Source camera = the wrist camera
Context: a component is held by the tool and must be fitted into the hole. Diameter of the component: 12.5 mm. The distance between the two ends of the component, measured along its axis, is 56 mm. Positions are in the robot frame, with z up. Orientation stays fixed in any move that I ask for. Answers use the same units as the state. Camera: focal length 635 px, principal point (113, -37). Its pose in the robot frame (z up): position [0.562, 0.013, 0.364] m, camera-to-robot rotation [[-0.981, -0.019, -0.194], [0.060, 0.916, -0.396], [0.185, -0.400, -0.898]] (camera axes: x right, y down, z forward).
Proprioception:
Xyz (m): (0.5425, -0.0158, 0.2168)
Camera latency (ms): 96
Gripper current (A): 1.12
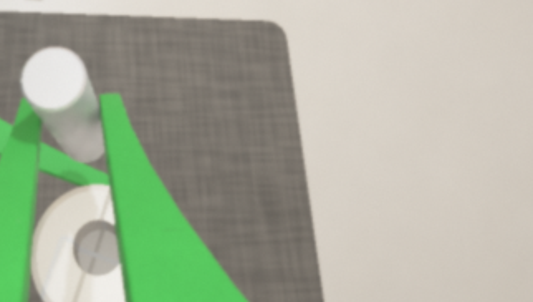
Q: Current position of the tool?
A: (0.5425, -0.0158, 0.2168)
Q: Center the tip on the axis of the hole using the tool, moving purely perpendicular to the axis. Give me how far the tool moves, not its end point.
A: (-0.0017, 0.0264, 0.0024)
